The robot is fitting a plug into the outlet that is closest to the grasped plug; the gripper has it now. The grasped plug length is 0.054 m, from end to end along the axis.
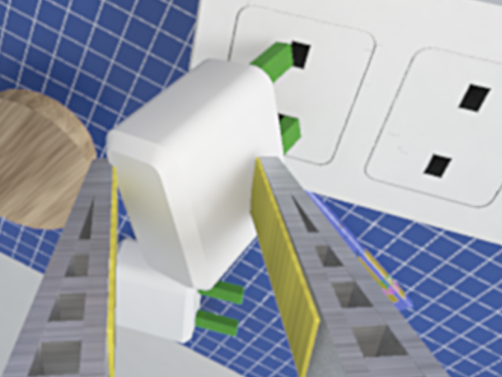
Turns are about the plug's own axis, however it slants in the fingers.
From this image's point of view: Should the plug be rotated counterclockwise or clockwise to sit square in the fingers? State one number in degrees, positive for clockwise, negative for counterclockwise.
21

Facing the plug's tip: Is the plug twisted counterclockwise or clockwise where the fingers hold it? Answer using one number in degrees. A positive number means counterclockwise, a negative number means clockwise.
-21

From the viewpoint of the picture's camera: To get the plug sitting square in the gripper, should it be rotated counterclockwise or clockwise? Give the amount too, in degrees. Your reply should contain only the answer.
clockwise, 21°
